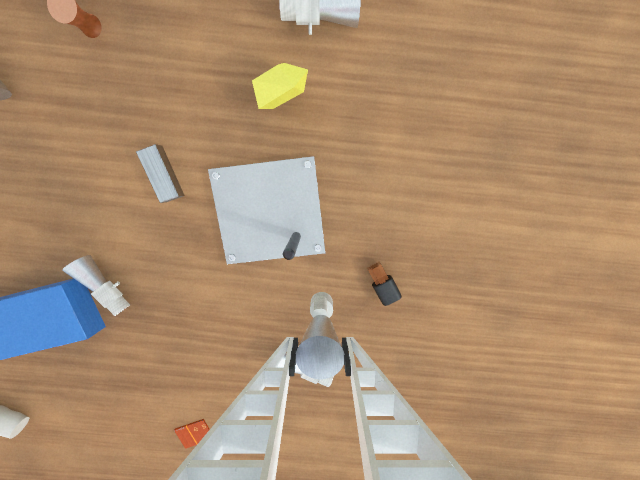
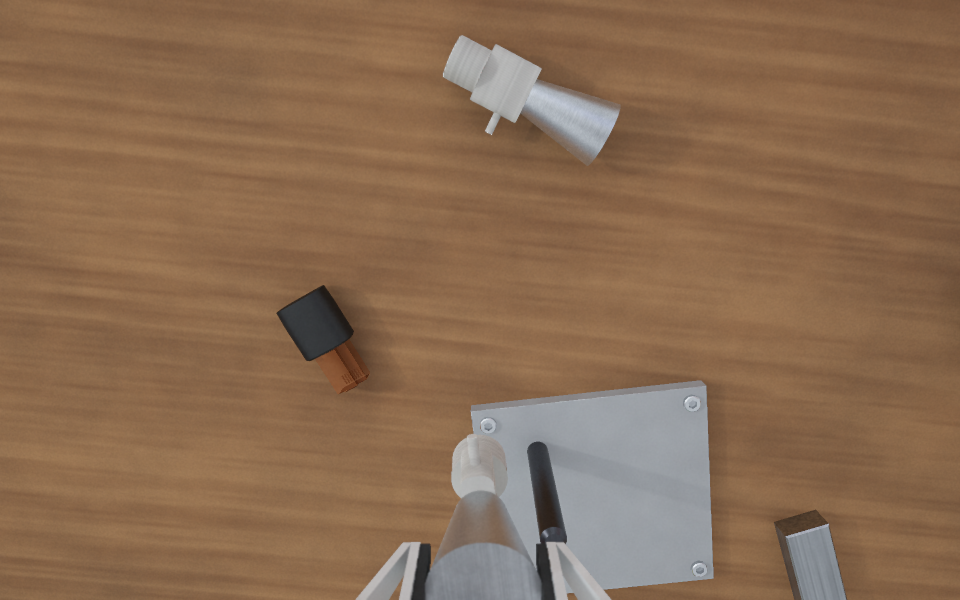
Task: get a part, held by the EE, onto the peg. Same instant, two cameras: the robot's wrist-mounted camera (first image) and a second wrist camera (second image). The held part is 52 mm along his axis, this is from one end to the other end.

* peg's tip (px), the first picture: x=288, y=254
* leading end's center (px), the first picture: x=321, y=301
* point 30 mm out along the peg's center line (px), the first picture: x=281, y=271
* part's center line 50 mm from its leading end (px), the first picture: x=320, y=355
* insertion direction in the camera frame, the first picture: [0.00, -0.22, 0.98]
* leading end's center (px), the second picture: x=479, y=458
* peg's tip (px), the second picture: x=554, y=541
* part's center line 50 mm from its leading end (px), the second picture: x=483, y=589
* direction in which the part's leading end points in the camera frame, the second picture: [-0.02, -0.23, 0.97]
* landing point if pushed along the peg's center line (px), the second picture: x=479, y=447
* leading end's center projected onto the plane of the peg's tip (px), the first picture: x=321, y=297

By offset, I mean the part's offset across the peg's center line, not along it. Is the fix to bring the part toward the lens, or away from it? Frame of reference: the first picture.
Toward the lens, 24.2 mm.

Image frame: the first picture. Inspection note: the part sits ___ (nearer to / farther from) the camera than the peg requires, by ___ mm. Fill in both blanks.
Farther from, 24.2 mm

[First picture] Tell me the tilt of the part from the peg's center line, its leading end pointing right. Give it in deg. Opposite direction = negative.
1

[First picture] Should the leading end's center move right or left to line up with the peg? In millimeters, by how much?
left, 24.1 mm
